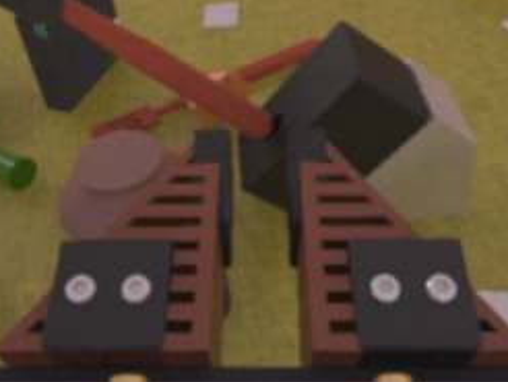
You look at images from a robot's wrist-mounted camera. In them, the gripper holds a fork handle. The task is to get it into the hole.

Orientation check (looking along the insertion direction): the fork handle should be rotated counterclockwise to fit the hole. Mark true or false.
False
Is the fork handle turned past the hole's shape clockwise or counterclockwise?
counterclockwise
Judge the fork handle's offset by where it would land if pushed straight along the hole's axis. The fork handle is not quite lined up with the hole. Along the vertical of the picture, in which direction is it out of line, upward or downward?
Downward
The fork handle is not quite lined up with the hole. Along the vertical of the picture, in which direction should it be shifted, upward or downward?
Upward
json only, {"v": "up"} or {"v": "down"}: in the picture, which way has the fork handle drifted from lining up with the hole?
{"v": "down"}
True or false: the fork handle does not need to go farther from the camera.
False
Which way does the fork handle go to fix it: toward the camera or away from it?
Away from the camera, 3.5 mm.
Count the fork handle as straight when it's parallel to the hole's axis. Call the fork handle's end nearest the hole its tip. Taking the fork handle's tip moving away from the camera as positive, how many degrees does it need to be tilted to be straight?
3°
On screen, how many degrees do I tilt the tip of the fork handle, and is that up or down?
3°, up
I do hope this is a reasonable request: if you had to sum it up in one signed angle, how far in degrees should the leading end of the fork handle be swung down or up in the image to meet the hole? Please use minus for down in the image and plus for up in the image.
+3°
